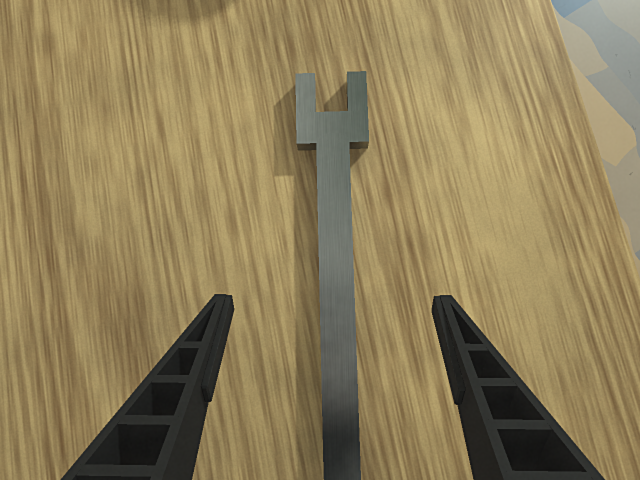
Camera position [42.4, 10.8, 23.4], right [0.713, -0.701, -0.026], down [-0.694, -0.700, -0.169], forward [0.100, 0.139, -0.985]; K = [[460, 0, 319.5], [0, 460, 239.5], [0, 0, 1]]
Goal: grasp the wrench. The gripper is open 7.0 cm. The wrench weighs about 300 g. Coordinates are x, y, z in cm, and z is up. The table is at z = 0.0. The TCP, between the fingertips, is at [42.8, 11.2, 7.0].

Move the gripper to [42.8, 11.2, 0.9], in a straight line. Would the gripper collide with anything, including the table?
No.
